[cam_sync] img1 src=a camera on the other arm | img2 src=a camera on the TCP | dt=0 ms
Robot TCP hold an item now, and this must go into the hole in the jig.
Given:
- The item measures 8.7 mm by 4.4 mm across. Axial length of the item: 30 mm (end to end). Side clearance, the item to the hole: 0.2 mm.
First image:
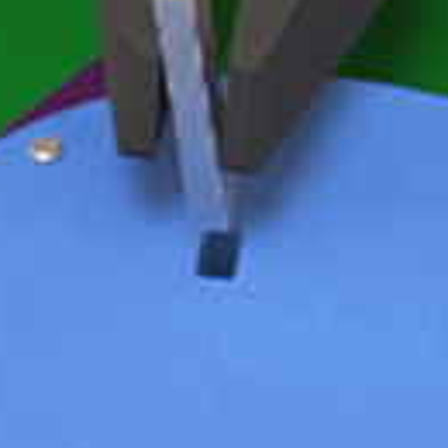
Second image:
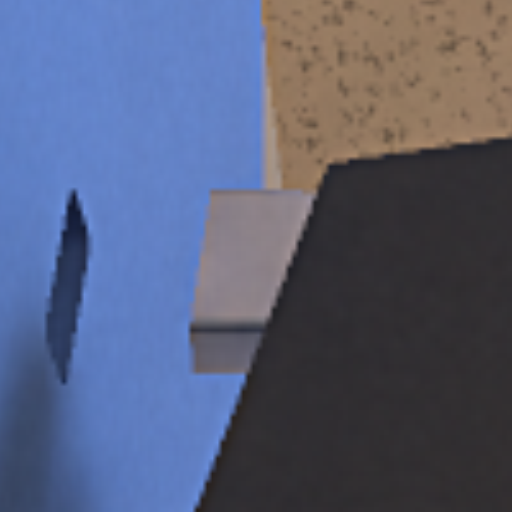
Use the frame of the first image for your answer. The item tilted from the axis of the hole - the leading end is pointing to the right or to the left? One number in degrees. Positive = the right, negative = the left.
9

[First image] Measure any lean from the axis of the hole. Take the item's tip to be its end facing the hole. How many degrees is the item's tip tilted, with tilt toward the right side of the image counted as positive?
9°

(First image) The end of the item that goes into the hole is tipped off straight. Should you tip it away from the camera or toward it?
away

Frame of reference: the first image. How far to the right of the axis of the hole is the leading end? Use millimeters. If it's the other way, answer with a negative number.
-1

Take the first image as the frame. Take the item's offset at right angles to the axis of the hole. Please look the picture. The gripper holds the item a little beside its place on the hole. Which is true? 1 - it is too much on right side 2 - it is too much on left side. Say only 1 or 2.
2

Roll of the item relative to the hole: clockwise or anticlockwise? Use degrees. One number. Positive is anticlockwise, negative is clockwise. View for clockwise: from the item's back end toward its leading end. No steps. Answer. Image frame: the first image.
0
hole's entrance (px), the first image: (219, 254)
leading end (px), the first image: (214, 208)
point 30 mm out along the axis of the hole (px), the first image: (227, 37)
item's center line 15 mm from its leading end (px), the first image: (197, 98)
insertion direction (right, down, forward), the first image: [-0.02, 0.64, 0.77]
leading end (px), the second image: (202, 280)
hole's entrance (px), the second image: (68, 285)
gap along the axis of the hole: 7 mm
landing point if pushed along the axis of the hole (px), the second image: (71, 293)
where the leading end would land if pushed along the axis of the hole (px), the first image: (212, 253)
